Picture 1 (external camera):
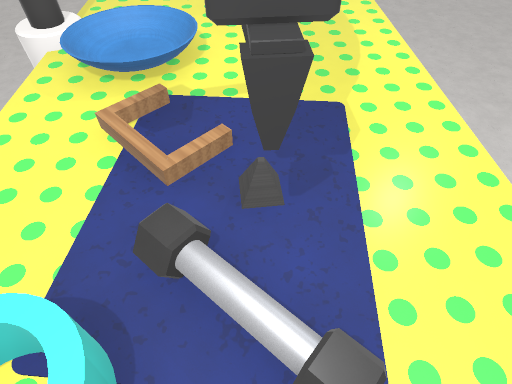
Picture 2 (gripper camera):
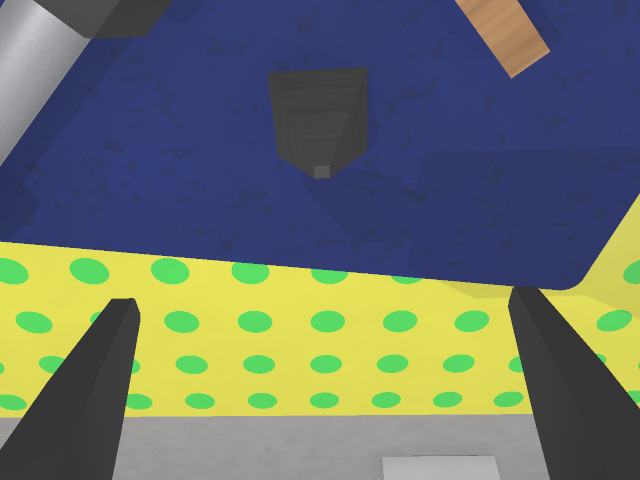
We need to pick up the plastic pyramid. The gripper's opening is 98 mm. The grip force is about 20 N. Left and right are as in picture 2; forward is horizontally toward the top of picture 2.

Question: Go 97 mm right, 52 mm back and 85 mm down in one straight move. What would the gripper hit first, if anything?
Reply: Nothing
